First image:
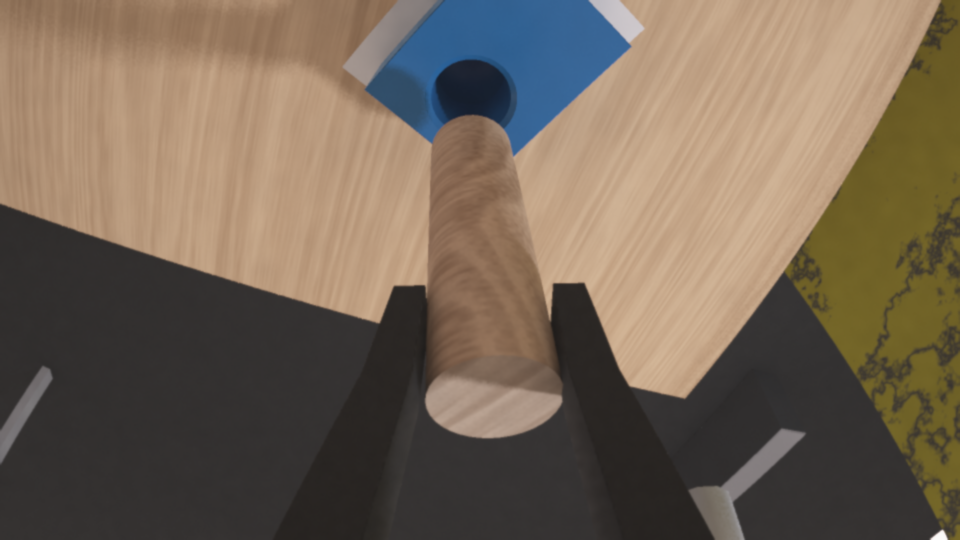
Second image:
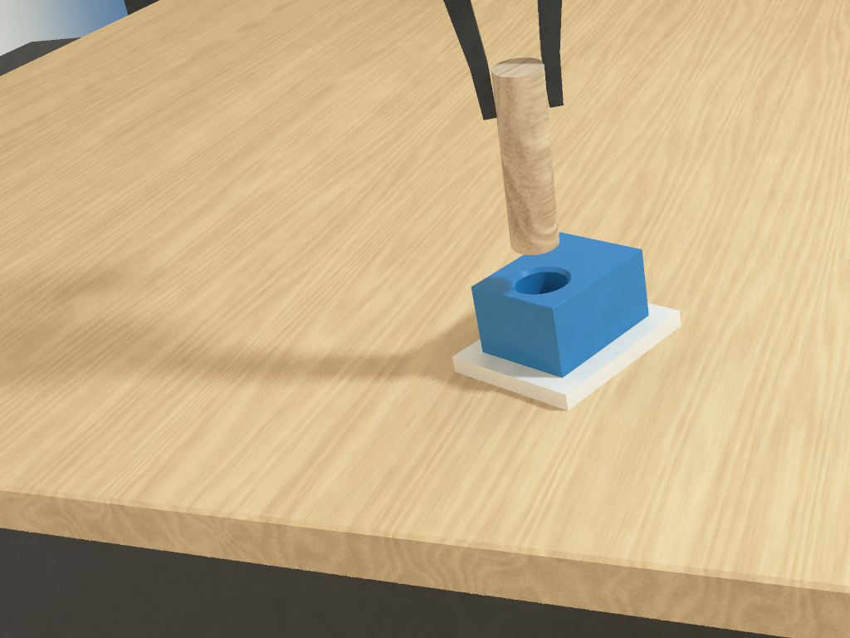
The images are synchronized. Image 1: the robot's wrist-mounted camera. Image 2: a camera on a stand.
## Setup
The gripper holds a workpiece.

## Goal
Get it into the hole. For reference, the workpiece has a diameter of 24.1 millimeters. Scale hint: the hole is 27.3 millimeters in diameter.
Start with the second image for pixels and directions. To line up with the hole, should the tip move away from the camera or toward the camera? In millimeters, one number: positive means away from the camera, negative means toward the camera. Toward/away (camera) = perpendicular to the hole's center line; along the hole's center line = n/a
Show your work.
The second image: tip at (535, 243), hole at (540, 280)
The first image: tip at (471, 151), hole at (470, 99)
Let g be the gap along the axis, d the offset away from the second image's camera, and s the offset to the right in the second image
s ≈ -0.2 mm
In the second image it looks 18.7 mm out along the axis: 0.9 g + 0.43 d = 18.7
In the first image it looks 15.9 mm out along the axis: 0.29 g - 0.96 d - 0.02 s = 15.9
Solving: g = 25.1 mm, d = -9.0 mm
=> 9.0

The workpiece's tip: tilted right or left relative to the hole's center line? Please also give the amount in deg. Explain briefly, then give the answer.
Tip at (535, 243)
50 mm back along its center line: (525, 150)
If it were straight, that would be at (520, 147)
The difference has a component of 4.4 px right
At about 2.12 px/mm, that's 4.4 / 2.12 = 2.1 mm
Its back end leans asin(2.1 / 50) = 2° that way, so its tip points left
=> left, 2°

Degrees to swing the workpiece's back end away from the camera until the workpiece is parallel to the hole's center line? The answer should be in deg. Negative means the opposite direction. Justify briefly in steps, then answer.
Tip at (535, 243)
50 mm back along its center line: (525, 150)
If it were straight, that would be at (520, 147)
The difference has a component of 3.0 px toward the camera
At about 0.7 px/mm, that's 3.0 / 0.7 = 4.3 mm
Its back end leans asin(4.3 / 50) = 5° that way, so its tip points away from the camera
=> 5

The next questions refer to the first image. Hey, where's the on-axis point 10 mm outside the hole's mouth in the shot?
(470, 108)

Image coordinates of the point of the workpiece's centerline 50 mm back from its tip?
(481, 252)

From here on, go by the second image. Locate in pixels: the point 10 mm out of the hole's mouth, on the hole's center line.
(538, 262)

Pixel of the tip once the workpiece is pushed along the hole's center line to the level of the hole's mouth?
(541, 287)

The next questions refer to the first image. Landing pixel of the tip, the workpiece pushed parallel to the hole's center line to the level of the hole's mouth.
(471, 123)

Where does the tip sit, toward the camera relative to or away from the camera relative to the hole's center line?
away

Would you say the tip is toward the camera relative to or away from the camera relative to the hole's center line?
away

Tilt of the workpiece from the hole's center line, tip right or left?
left
